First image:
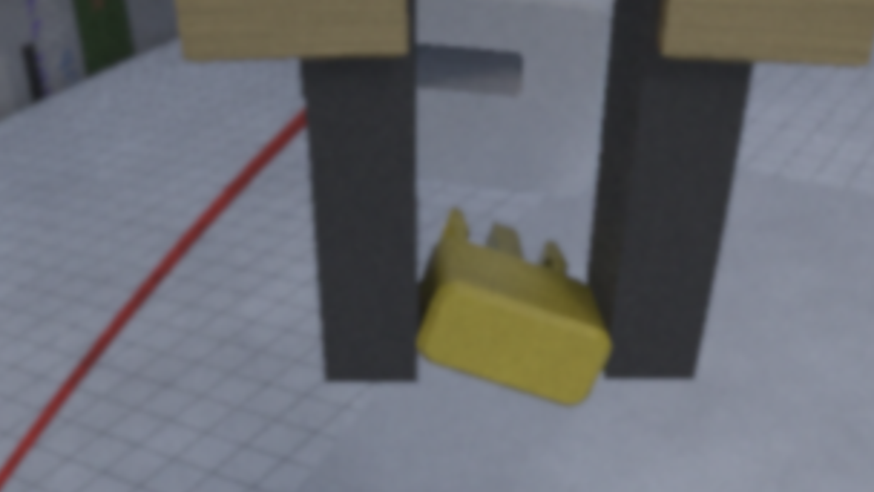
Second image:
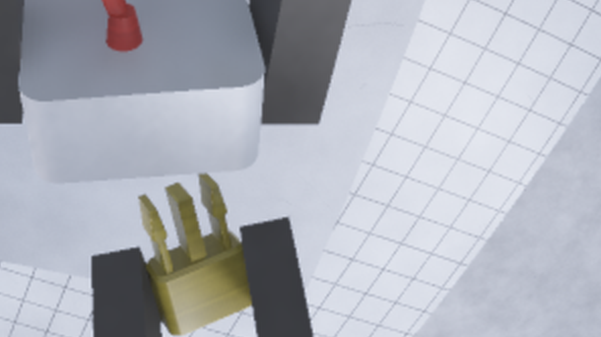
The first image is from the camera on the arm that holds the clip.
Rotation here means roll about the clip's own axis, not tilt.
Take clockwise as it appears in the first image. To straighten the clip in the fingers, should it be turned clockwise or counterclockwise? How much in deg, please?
20.0° counterclockwise
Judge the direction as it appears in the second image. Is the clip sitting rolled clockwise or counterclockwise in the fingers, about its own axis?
counterclockwise
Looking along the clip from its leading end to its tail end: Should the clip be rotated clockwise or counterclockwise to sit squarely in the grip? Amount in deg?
20.0° clockwise
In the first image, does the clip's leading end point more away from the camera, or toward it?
away
